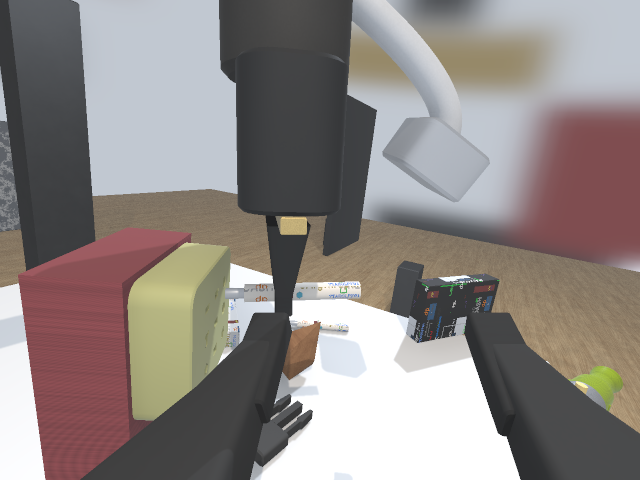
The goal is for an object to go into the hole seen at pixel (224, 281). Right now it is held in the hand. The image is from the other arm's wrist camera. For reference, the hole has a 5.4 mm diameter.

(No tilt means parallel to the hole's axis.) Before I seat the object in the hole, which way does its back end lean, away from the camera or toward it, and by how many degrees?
Away from the camera, by 6 degrees.
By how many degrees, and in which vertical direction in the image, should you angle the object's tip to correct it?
6° up
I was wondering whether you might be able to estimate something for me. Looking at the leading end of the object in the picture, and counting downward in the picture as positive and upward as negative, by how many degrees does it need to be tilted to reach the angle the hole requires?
-6°
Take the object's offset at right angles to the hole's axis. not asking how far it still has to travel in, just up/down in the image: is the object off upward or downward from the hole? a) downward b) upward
a
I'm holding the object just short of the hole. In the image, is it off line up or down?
down
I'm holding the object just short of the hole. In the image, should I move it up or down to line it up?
up
